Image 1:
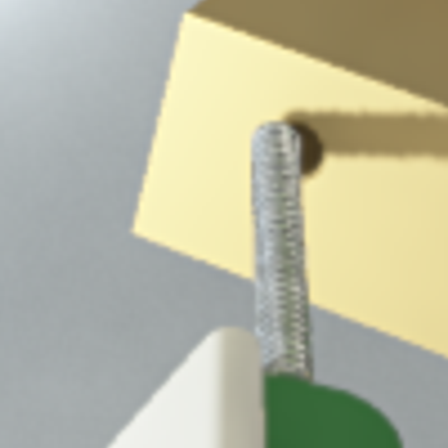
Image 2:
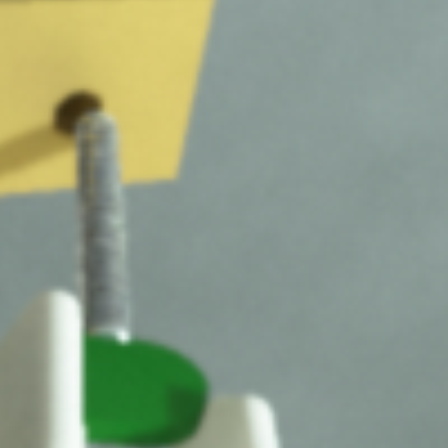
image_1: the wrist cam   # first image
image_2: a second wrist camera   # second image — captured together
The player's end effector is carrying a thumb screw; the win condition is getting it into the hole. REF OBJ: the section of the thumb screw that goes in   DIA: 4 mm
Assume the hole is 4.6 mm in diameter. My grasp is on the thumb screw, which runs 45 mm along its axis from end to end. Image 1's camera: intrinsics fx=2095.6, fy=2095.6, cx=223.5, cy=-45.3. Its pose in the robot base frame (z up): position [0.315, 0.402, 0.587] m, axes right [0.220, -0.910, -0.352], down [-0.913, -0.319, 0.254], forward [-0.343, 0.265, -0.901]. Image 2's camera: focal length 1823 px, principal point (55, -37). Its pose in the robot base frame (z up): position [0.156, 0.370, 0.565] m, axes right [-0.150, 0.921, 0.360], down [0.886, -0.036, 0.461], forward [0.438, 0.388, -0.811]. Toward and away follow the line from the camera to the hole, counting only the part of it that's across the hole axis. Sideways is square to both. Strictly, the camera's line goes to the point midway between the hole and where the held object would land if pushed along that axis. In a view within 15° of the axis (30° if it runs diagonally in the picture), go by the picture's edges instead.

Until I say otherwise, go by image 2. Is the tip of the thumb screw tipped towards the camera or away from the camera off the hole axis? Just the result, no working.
Away
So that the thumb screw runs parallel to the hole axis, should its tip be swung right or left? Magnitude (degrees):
15° left
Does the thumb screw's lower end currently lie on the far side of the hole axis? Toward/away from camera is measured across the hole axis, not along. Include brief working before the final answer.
Image 2: tip at (96, 129), hole at (77, 115)
Image 1: tip at (274, 139), hole at (295, 151)
Let g be the gap along the axis, d the offset away from image 2's camera, and s the offset to the right in image 2
s ≈ 0.7 mm
In image 2 it looks 2.1 mm out along the axis: 0.64 g + 0.77 d = 2.1
In image 1 it looks 0.5 mm out along the axis: 0.47 g - 0.39 d + 0.79 s = 0.5
Solving: g = 1.3 mm, d = 1.7 mm
Answer: Yes
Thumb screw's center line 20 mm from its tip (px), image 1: (280, 271)
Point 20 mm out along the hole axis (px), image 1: (207, 243)
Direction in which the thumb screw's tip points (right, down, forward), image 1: [0.00, -0.40, 0.92]
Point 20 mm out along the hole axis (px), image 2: (164, 240)
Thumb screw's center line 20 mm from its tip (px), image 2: (101, 244)
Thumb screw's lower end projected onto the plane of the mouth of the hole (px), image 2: (91, 122)
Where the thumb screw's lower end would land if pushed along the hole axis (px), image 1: (279, 134)
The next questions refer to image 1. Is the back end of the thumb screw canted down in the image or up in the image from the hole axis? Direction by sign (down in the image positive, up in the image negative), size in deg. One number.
8
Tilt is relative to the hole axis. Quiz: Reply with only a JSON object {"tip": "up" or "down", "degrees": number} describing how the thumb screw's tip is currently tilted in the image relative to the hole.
{"tip": "up", "degrees": 8}
